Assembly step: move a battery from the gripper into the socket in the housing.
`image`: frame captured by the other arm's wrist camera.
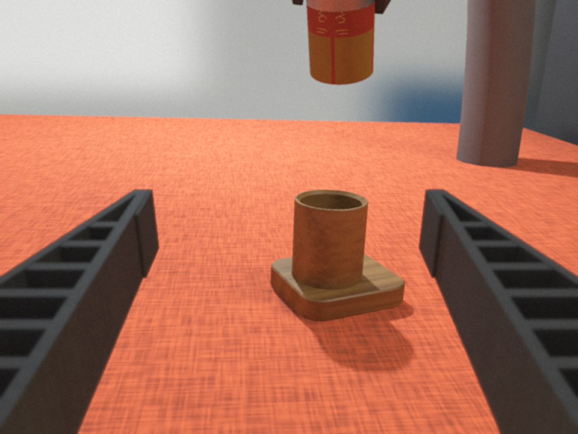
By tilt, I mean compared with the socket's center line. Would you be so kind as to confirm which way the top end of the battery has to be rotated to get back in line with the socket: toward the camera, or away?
Away
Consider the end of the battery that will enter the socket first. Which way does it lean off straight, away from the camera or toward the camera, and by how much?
Away from the camera, 21°
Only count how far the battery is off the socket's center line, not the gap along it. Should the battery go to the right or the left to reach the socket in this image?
The left
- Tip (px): [341, 71]
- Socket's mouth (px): [331, 199]
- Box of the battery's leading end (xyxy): [310, 58, 373, 85]
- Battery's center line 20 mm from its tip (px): [340, 33]
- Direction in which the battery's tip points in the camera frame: [0.07, 0.78, 0.62]
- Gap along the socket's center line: 69.2 mm
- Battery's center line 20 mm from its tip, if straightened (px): [343, 31]
